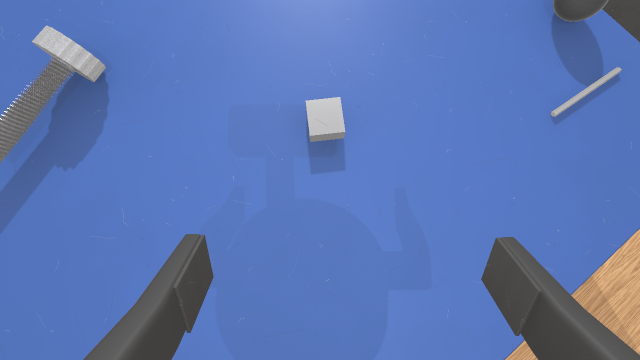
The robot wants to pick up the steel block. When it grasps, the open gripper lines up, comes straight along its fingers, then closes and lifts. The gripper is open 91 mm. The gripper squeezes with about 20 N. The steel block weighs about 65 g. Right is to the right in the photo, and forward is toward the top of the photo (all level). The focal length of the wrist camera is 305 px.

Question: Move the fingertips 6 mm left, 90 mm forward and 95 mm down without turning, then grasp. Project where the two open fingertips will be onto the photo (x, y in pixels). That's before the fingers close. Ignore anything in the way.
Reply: (259, 117) and (390, 118)

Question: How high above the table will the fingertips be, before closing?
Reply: 13 mm

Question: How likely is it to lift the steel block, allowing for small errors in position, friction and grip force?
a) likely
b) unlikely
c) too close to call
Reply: a

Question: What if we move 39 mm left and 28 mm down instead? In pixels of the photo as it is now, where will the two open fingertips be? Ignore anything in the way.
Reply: (139, 253) and (357, 255)
